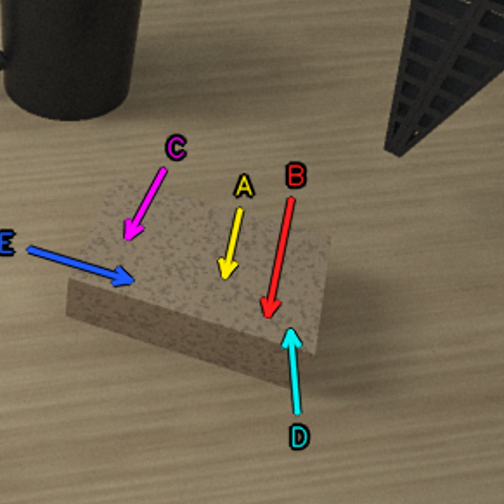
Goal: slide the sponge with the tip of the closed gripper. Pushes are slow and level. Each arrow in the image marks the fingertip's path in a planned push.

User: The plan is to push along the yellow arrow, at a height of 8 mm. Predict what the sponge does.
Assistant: It slides, and turns clockwise by about 20° (seen from above).
